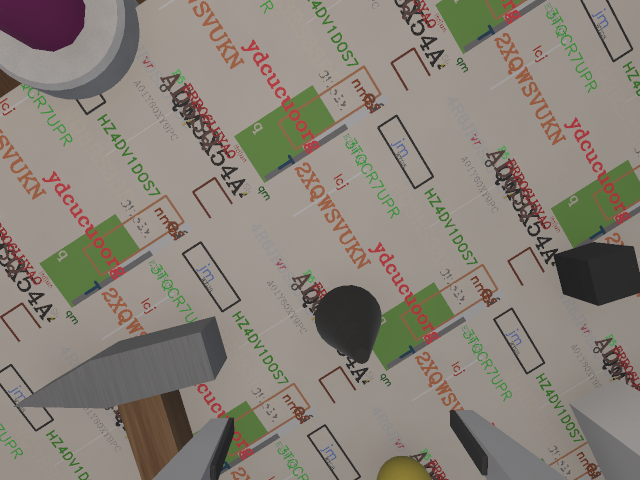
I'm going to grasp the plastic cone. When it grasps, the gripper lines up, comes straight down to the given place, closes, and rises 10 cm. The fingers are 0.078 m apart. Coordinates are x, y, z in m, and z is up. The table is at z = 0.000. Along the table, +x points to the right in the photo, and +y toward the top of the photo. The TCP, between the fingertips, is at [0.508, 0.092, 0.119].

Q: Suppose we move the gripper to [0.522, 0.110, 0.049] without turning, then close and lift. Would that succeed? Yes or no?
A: No

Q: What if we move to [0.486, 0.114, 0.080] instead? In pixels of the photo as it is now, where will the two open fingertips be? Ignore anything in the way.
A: [206, 328] and [372, 324]

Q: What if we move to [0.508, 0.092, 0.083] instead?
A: [251, 376] and [418, 371]

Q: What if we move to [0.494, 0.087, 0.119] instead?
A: [196, 437] and [412, 430]

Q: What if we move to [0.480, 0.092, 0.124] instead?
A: [148, 436] and [376, 428]

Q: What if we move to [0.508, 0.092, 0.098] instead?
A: [245, 393] and [429, 387]

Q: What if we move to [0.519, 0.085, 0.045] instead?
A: [282, 354] and [416, 350]
